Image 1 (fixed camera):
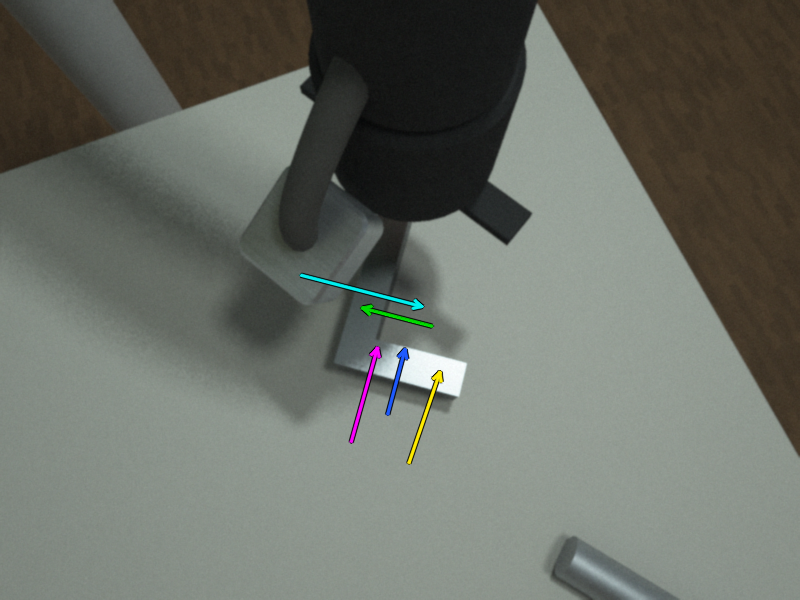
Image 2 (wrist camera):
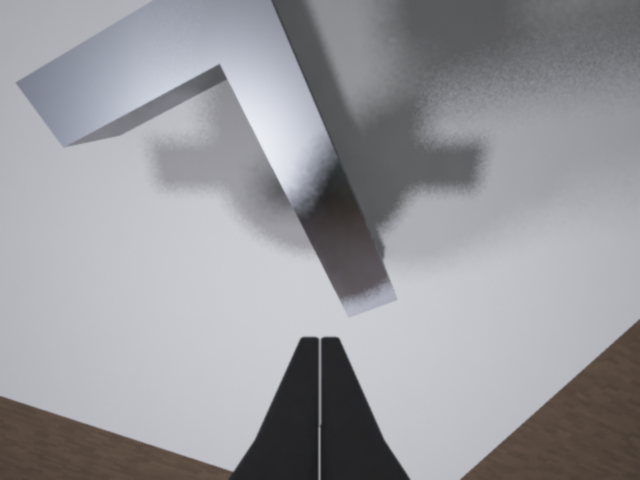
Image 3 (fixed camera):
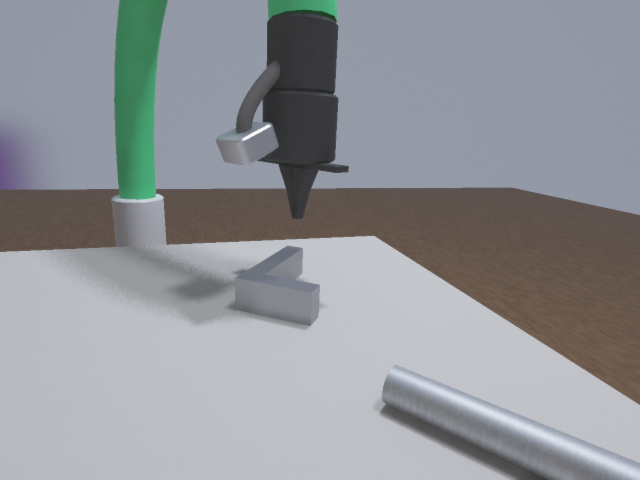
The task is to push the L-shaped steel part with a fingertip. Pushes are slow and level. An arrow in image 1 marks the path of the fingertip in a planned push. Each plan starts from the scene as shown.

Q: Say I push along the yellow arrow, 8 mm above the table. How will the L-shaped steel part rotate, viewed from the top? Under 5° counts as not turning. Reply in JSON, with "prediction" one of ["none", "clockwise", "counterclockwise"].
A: {"prediction": "counterclockwise"}

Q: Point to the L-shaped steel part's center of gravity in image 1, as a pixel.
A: [389, 312]

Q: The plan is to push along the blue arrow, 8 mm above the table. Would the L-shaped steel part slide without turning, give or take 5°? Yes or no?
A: No
